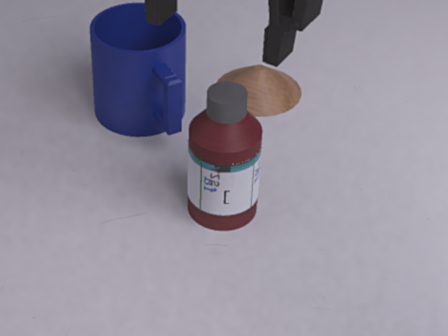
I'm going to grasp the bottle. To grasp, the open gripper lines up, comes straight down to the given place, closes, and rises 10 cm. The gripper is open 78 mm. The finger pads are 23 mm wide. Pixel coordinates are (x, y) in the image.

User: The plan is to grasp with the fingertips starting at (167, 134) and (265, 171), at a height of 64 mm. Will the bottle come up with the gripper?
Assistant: Yes.
